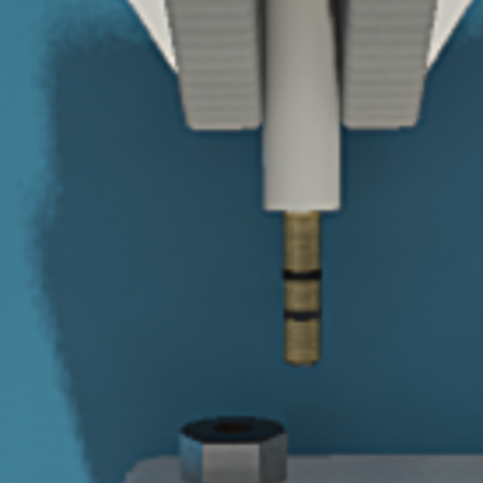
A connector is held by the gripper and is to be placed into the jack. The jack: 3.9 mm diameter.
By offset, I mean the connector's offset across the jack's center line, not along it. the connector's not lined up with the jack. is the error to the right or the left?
to the right
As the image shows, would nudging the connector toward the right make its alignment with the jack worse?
Yes
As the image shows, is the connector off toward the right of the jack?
Yes
